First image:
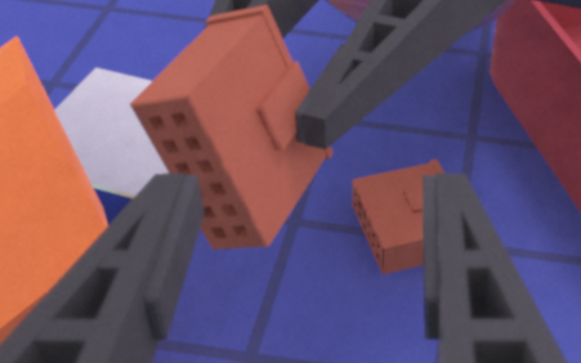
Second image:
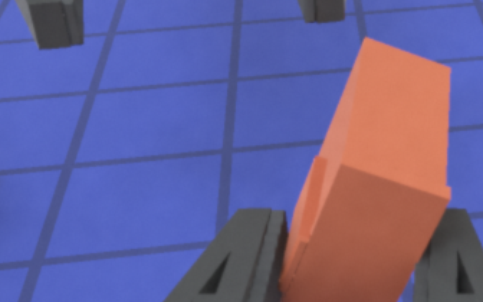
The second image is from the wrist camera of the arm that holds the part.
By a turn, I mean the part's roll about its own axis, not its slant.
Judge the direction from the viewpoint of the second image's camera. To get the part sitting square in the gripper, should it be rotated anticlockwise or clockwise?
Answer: Anticlockwise
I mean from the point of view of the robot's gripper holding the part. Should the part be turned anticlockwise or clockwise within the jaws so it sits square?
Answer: Anticlockwise
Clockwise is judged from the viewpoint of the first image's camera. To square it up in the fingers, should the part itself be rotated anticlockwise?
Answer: No
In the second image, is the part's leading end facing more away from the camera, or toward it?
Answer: Away
